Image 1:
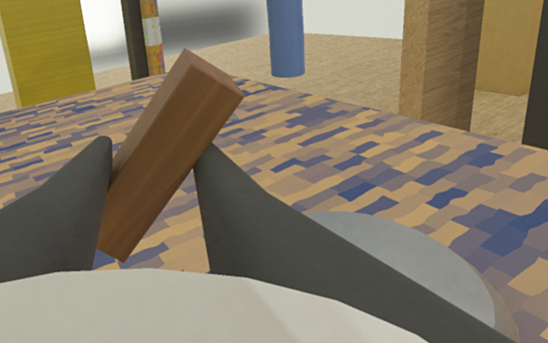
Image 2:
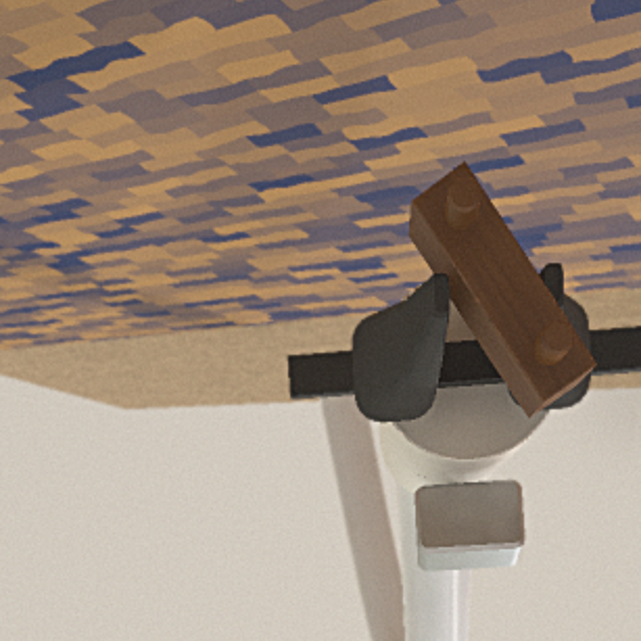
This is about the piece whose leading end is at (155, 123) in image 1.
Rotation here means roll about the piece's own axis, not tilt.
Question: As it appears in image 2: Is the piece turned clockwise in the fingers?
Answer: No

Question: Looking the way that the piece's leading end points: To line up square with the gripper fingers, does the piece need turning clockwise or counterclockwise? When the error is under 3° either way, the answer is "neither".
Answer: Counterclockwise

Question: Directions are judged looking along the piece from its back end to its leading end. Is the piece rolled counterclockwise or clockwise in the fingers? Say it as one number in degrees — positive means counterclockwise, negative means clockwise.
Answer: -31
